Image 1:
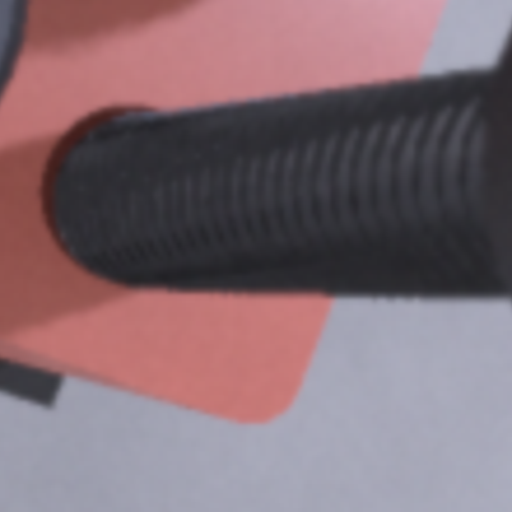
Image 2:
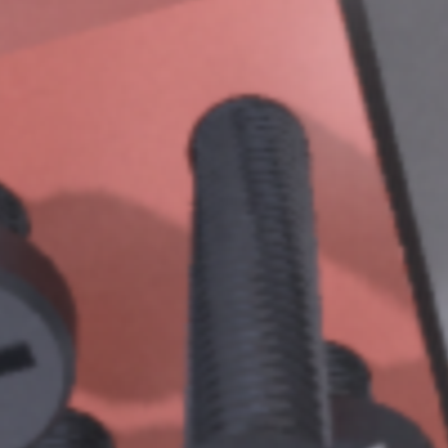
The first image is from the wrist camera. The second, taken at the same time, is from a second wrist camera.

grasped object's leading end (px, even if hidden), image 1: (136, 203)
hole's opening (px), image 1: (132, 194)
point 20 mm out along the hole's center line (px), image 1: (225, 201)
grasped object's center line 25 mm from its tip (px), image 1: (256, 197)
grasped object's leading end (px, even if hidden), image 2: (251, 148)
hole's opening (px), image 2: (247, 151)
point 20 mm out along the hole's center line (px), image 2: (255, 222)
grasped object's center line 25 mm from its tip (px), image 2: (253, 244)
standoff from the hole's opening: 1 mm
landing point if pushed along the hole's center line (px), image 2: (251, 146)
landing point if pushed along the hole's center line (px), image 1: (134, 203)
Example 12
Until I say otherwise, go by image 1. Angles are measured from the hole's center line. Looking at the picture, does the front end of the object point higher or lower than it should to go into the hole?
lower
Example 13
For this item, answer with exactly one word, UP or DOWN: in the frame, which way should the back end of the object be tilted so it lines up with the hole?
DOWN
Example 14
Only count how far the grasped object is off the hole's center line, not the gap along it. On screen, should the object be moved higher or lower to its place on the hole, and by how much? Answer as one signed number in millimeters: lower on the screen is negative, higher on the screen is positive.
+1 mm
